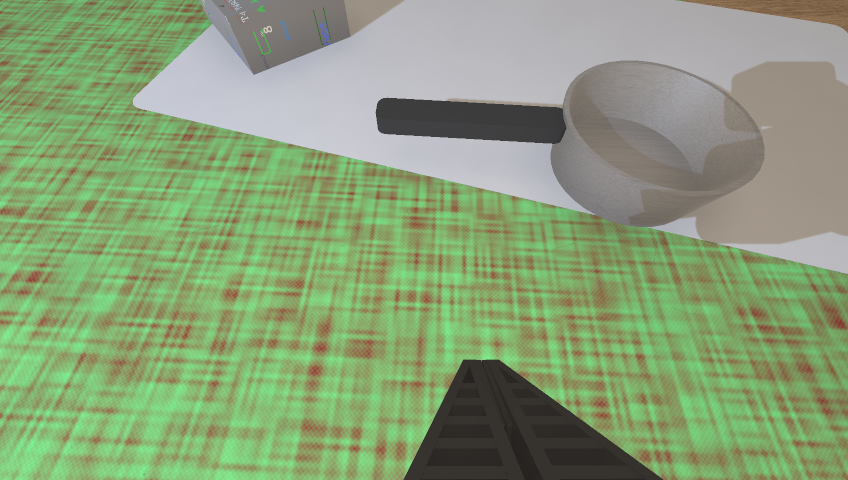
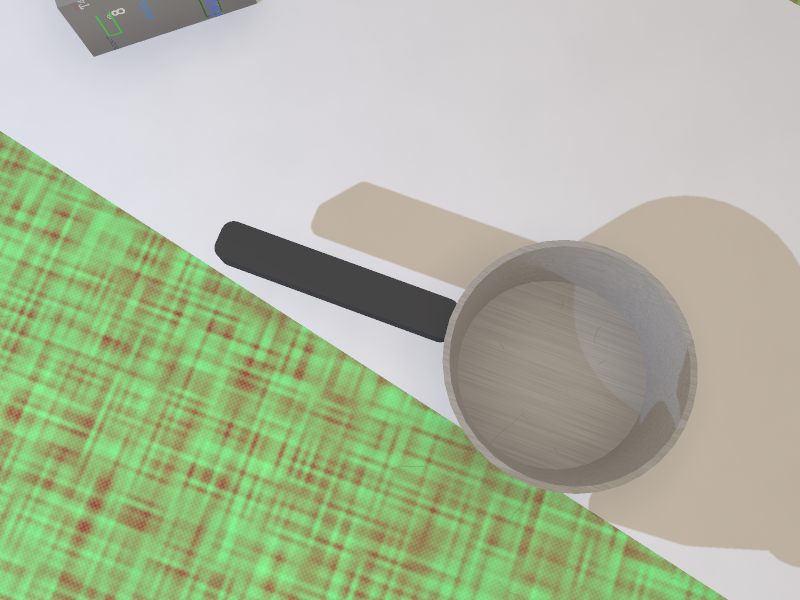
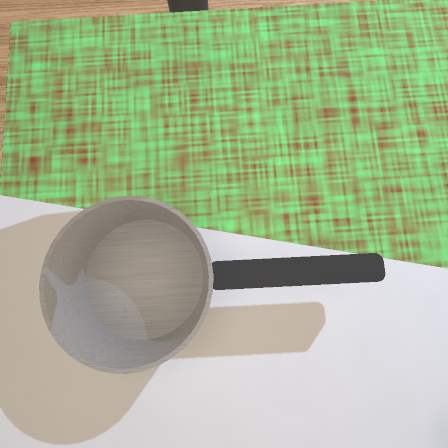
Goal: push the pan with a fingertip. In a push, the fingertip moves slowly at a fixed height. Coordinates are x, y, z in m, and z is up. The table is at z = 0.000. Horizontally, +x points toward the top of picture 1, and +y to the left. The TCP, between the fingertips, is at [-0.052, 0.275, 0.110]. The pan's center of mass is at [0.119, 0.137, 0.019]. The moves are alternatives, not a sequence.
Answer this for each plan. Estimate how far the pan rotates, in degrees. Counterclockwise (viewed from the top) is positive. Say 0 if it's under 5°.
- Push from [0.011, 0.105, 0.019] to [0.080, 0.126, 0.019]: 0
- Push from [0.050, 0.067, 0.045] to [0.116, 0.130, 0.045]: 0
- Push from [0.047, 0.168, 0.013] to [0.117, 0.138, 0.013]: 0
